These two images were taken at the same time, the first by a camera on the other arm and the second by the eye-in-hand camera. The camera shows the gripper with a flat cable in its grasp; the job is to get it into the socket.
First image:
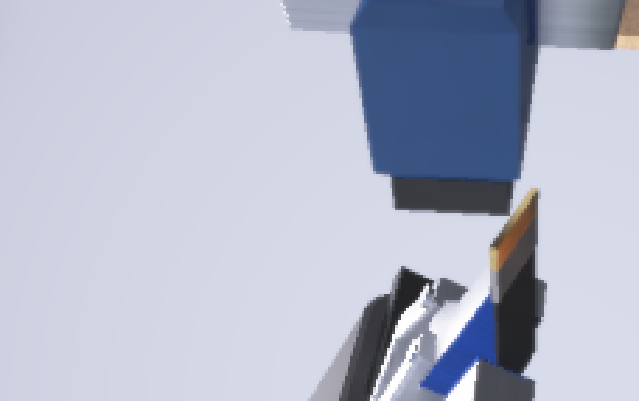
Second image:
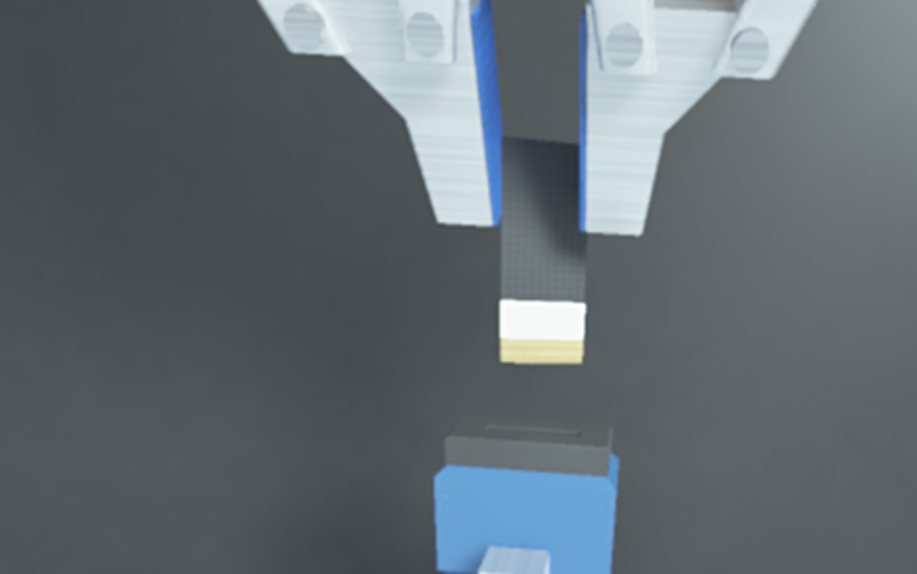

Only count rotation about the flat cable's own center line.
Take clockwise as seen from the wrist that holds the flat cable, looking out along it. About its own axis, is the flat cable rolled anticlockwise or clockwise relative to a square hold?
anticlockwise
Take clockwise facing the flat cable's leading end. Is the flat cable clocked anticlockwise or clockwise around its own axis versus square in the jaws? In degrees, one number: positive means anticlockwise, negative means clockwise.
-19
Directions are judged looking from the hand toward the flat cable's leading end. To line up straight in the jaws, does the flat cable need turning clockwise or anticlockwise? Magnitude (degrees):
19° clockwise
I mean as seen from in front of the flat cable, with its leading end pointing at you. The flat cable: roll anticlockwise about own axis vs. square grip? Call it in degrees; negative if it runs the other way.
-19
